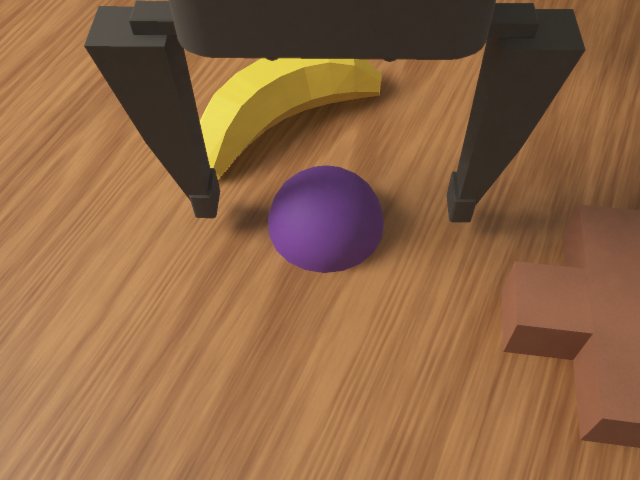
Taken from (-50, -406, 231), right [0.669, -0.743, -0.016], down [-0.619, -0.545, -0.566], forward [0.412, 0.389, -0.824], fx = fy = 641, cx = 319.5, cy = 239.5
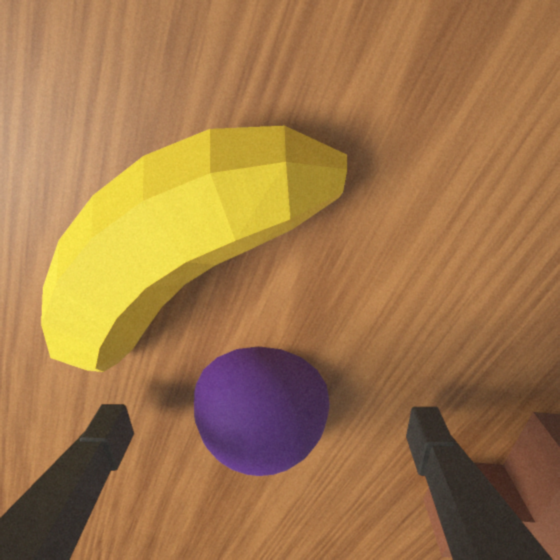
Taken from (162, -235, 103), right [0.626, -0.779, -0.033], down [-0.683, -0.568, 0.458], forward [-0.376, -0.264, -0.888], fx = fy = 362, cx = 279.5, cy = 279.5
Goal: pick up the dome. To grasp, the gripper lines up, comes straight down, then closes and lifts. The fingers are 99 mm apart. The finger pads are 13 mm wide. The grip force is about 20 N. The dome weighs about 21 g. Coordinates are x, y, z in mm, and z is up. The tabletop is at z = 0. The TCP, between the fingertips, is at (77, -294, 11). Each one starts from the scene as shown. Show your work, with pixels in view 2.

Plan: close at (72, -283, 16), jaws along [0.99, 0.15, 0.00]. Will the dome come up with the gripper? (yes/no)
Open fingertips: (176, 499) and (309, 320)
Their height above the table: 16 mm
Way in: clear.
The fingers overlap it by 9 mm from their tips.
They meet a corner or a slope.
That's too steep for friction to hold.
Answer: no

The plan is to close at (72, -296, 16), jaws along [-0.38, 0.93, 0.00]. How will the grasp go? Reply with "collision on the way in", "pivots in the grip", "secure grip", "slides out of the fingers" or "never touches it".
Open fingertips: (121, 408) and (393, 471)
Their height above the table: 16 mm
Way in: clear.
The fingers overlap it by 10 mm from their tips.
They meet a corner or a slope.
That's too steep for friction to hold.
Answer: slides out of the fingers

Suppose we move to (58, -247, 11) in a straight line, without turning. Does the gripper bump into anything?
Path of the gripper's tip: (267, 420) to (126, 385)
Height above the table: 11 mm to 11 mm
After 33 mm, a finger hits the dome at (321, 415).
Answer: Yes.
